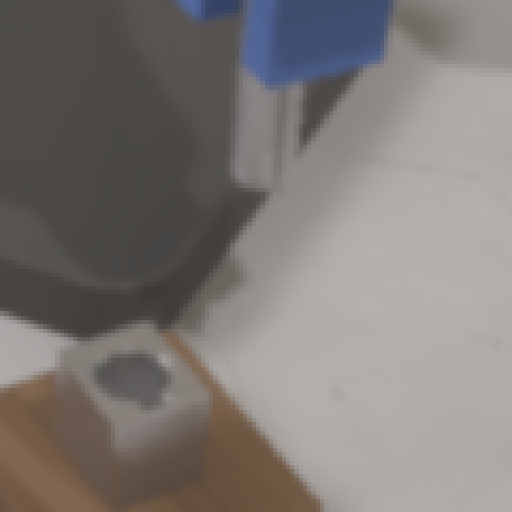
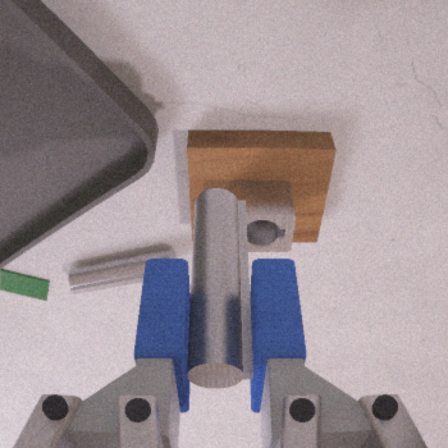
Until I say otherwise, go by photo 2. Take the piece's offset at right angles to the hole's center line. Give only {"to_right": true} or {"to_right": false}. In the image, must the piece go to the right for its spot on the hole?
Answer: {"to_right": true}
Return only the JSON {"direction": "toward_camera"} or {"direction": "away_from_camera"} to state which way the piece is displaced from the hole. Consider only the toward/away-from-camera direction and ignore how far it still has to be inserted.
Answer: {"direction": "toward_camera"}
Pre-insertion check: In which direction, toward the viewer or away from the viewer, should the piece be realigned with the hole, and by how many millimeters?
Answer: Away from the viewer, 36.3 mm
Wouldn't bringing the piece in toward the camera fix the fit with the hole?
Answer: No
